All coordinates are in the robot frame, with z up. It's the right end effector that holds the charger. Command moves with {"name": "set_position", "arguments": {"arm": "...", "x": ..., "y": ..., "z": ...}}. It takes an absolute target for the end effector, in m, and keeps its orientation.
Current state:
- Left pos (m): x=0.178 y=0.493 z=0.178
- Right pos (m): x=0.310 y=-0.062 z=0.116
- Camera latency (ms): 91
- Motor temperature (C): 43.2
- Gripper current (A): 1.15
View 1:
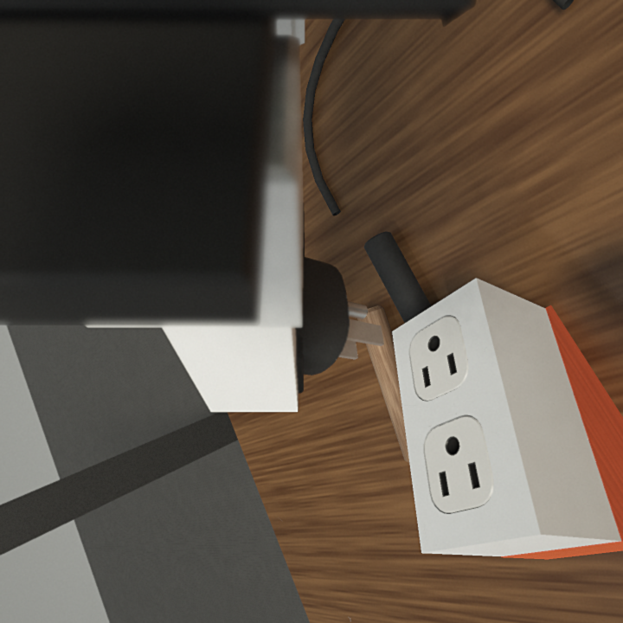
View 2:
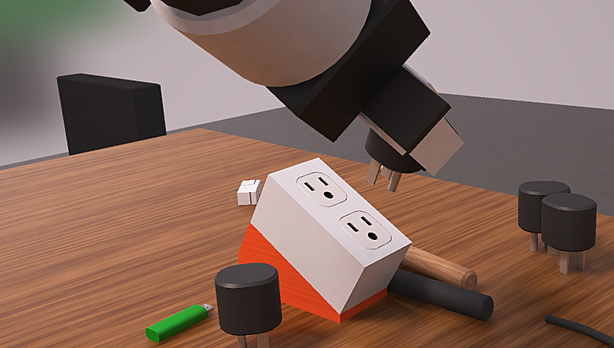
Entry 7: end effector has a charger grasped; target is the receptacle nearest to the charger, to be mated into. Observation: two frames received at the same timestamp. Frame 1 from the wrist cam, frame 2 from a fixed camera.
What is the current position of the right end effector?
x=0.310 y=-0.062 z=0.116
